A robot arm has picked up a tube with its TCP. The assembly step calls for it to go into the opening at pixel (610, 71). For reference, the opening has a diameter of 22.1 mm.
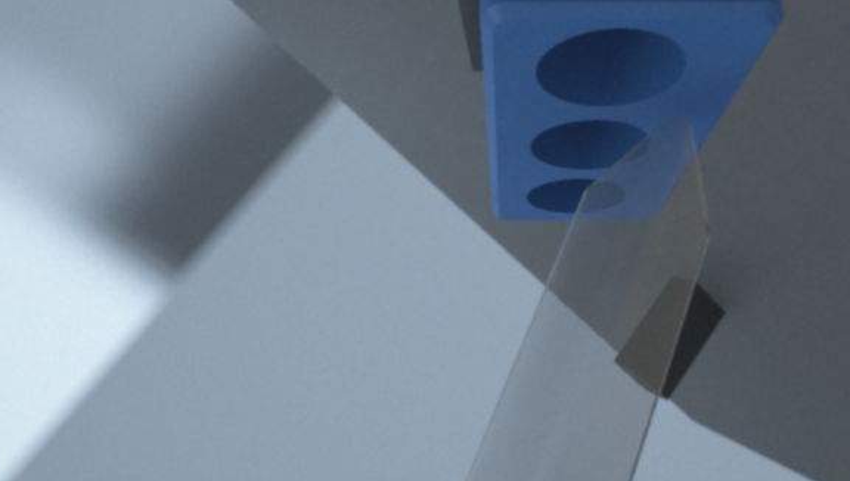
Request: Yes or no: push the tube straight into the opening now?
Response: No. Tilt the tube's back end 20 degrees to the right and 13 degrees further from the camera, pivoting on its tip. Move the tube 9.7 mm to the left and 14.4 mm nearer to the camera. Then slide it straight in.
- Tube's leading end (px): [677, 127]
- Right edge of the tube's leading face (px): [692, 130]
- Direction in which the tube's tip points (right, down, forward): [0.38, -0.83, 0.40]
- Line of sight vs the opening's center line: 60 degrees
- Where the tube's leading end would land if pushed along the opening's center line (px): [675, 109]
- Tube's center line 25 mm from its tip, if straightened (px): [689, 276]
